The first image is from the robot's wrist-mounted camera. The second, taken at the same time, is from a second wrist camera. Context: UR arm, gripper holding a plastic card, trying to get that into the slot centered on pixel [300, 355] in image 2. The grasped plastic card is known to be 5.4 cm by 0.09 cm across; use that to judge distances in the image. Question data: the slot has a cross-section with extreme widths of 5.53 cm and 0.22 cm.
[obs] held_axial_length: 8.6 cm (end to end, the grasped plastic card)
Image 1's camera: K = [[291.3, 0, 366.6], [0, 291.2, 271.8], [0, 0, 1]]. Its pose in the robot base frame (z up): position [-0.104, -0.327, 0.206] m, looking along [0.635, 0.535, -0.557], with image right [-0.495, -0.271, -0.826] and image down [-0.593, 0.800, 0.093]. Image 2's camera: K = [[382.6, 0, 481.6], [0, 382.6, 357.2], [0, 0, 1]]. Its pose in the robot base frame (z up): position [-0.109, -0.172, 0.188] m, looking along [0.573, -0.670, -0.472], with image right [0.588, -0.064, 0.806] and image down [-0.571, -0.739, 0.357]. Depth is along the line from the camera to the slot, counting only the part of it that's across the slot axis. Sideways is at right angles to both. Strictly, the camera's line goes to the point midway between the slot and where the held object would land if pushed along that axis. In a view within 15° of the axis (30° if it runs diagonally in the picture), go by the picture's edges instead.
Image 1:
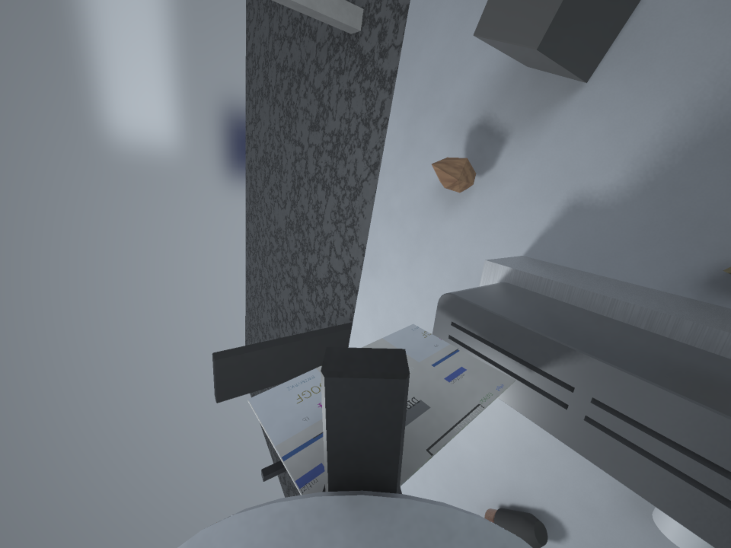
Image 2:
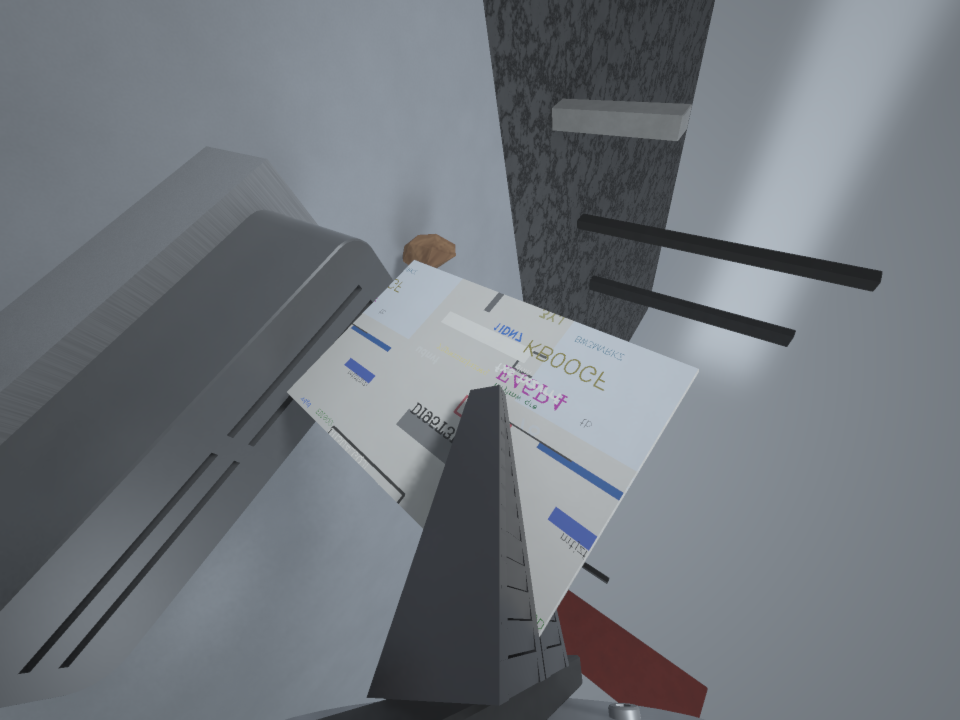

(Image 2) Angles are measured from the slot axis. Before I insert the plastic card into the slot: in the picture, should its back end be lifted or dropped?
Lifted
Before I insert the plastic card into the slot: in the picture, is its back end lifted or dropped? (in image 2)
Dropped
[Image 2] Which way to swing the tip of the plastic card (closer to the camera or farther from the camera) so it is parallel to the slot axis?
Closer
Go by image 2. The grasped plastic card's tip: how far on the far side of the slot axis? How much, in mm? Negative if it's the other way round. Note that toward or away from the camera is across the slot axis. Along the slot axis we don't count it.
4
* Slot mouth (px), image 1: [498, 365]
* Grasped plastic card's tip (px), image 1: [457, 348]
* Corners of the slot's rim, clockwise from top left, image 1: [449, 334], [568, 404], [566, 409], [448, 338]
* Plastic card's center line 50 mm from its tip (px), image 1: [375, 398]
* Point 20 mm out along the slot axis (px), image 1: [468, 379]
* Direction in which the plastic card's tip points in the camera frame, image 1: [0.77, -0.20, 0.60]
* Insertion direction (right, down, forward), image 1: [0.83, -0.09, 0.56]
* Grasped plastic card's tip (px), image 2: [355, 322]
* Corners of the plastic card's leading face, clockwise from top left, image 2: [410, 262], [412, 264], [292, 389], [290, 387]
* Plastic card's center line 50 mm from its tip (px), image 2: [475, 396]
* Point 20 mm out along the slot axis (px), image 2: [344, 382]
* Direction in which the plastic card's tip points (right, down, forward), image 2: [-0.73, -0.38, 0.57]
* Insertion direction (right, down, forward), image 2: [-0.81, -0.36, 0.47]
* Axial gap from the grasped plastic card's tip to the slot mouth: 7 mm
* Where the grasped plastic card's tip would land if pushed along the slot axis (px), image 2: [339, 315]
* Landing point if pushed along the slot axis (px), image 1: [466, 344]
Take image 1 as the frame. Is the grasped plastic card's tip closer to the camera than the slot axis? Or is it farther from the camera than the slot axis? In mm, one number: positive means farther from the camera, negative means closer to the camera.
10
